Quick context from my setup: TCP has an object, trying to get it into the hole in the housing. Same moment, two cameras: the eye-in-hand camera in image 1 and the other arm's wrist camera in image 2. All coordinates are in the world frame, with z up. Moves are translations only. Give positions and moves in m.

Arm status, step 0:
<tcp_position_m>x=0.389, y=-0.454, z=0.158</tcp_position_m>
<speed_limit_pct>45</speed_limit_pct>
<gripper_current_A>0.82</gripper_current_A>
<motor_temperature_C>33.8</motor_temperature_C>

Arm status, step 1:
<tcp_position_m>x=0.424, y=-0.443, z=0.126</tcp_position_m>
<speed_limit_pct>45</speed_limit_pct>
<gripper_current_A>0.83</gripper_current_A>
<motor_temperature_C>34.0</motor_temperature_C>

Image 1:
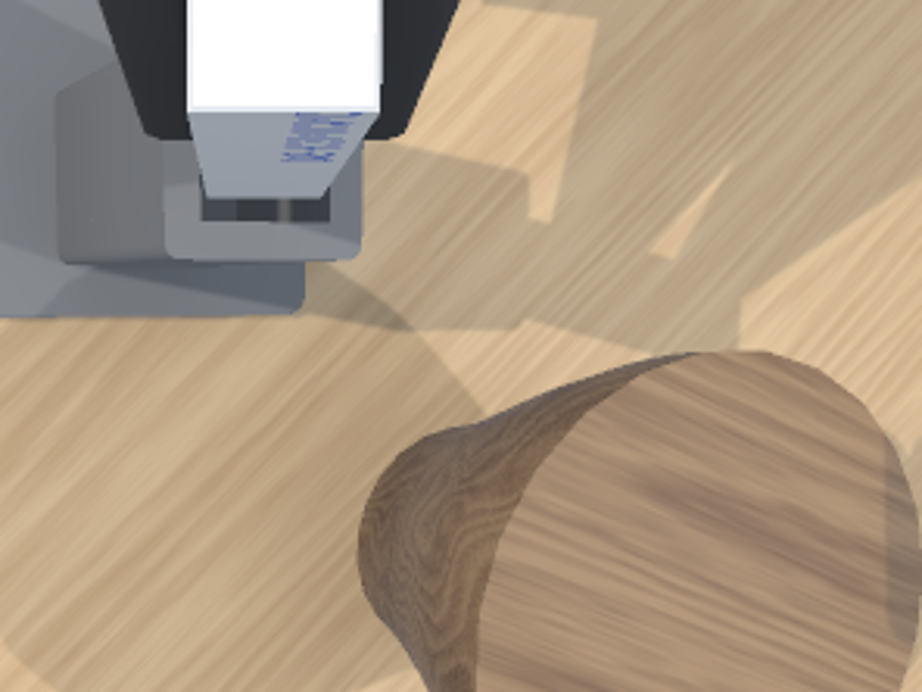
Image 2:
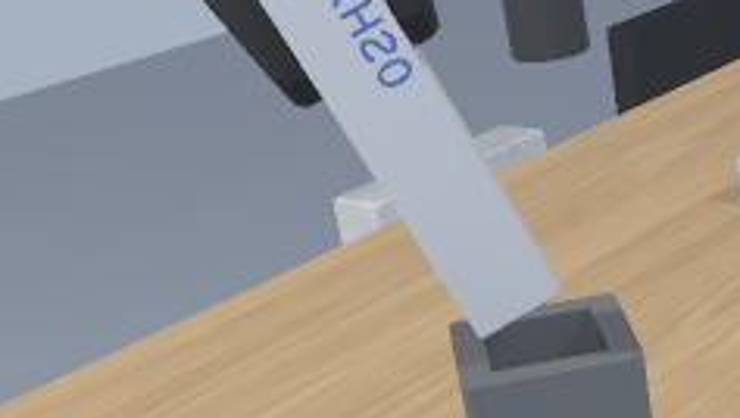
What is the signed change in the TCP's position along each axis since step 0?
x=0.035, y=0.011, z=-0.032
